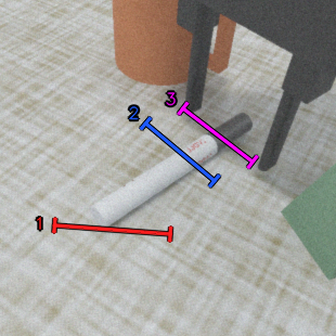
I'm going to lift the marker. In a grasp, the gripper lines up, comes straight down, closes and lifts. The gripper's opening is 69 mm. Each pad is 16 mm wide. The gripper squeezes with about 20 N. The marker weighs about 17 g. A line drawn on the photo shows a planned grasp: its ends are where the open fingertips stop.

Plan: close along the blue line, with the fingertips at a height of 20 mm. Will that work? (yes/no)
no
